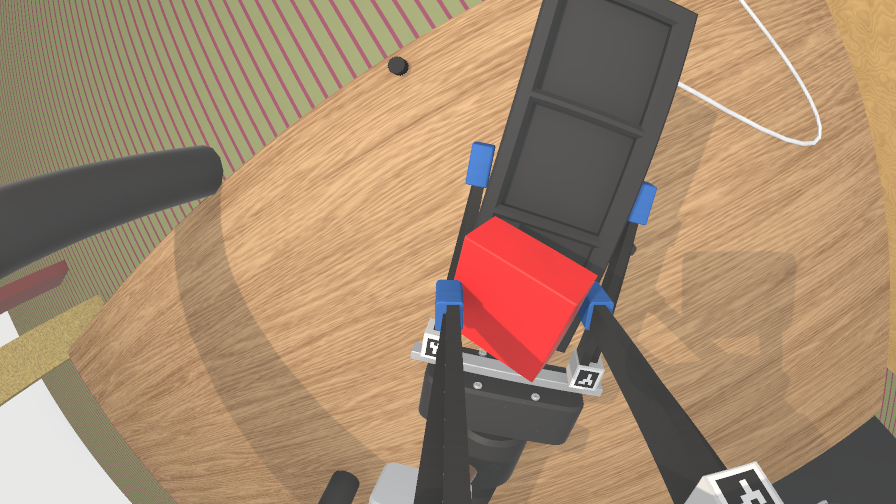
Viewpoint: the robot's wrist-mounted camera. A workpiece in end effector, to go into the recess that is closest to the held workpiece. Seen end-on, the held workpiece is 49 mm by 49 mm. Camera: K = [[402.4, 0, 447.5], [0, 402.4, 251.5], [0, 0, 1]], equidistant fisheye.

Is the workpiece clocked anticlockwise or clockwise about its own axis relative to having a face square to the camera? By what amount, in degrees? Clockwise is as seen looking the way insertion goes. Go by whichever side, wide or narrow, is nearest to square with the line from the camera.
Anticlockwise, 16 deg
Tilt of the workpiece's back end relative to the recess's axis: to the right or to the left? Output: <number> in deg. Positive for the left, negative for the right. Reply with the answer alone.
28
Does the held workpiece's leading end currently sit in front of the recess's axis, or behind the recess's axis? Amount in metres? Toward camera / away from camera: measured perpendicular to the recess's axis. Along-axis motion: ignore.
In front, 0.0073 m
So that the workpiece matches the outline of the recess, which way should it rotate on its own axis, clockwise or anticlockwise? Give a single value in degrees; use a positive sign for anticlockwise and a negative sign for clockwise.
1
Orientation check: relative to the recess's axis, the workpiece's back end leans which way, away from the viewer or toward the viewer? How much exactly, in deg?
Away, 3 deg
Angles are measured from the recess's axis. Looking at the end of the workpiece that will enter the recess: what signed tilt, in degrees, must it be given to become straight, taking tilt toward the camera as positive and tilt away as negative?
-3°
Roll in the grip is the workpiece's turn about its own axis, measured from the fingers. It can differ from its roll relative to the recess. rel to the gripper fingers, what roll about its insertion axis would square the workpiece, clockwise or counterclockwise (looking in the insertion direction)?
counterclockwise
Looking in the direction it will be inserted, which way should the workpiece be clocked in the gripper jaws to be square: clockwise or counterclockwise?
Counterclockwise
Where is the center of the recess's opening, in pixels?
(529, 278)
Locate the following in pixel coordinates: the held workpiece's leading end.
(527, 287)
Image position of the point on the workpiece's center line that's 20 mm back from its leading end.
(504, 311)
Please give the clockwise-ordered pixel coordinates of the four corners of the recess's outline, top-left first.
(496, 217), (594, 249), (556, 331), (467, 304)
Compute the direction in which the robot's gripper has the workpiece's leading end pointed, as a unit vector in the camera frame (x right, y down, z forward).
[0.60, -0.41, 0.68]
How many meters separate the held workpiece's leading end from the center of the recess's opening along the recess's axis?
0.0232 m
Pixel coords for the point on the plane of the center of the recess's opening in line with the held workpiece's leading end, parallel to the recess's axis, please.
(527, 265)
